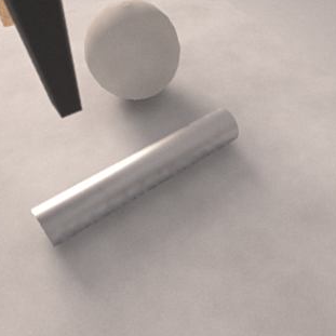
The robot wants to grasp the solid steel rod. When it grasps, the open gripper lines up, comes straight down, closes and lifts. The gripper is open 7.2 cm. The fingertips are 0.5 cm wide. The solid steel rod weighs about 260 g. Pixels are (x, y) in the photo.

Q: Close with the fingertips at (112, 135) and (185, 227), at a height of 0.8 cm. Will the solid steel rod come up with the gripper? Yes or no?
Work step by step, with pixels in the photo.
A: Way in: clear.
The fingers overlap it by 1.1 cm from their tips.
Width at the pads: 1.9 cm
Once gripped, the pads press on it head-on.
Weight: about 260 g
Center of mass: (144, 170), 0.2 cm horizontally from the middle of where it's gripped
The pads can hold that.
Answer: Yes
